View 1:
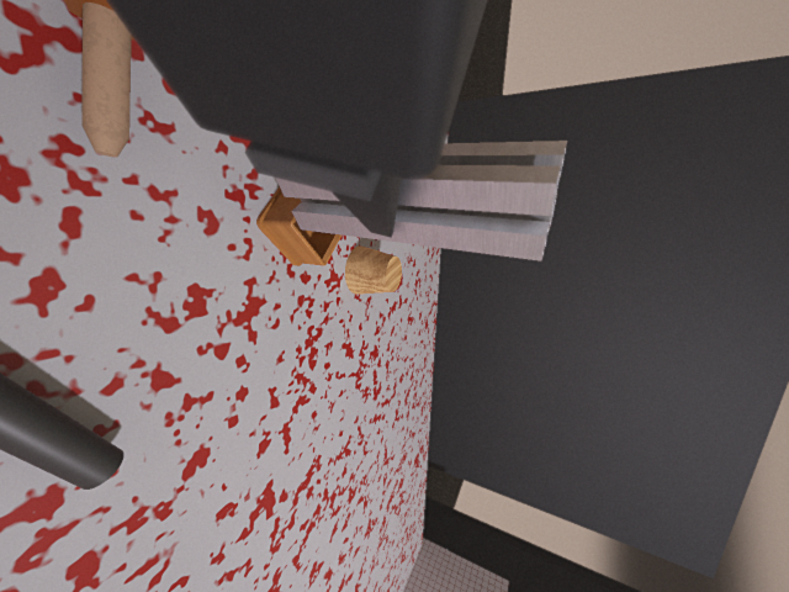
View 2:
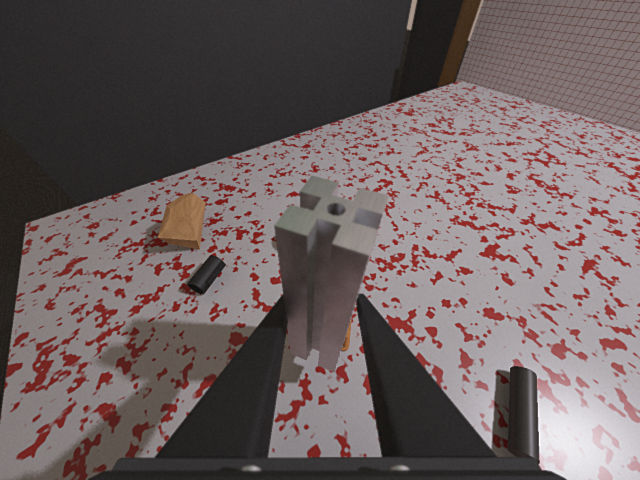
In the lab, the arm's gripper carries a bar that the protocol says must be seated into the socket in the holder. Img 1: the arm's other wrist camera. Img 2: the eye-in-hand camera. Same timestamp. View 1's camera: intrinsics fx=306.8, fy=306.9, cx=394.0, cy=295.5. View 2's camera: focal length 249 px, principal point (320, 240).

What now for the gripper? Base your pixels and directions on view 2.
Tilt the bar's back end 3.3° left, pivoting on its tip. Twist it 12.0° counterclockwise, as seen from its back end. Shift the bar 4.0 mm right and 25.2 mm to the far side. Then guide it straight in.
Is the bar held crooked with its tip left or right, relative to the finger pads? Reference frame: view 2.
left
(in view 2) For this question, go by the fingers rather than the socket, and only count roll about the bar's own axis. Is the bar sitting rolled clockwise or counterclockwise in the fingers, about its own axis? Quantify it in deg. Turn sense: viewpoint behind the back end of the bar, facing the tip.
21.2° clockwise
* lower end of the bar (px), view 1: (306, 188)
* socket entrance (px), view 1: (323, 223)
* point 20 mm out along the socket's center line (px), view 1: (351, 224)
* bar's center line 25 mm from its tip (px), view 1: (345, 190)
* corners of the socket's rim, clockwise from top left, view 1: (321, 184), (344, 222), (324, 259), (297, 223)
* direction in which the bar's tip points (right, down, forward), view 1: [-0.88, -0.19, 0.43]
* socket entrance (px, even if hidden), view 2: (325, 309)
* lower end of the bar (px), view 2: (320, 340)
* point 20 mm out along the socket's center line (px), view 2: (325, 296)
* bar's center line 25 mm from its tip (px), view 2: (322, 325)
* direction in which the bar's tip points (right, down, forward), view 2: [-0.04, 0.67, 0.74]
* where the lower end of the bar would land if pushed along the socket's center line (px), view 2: (320, 343)
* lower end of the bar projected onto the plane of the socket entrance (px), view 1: (299, 188)
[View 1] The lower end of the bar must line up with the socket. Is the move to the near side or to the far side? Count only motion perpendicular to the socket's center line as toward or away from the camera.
far side
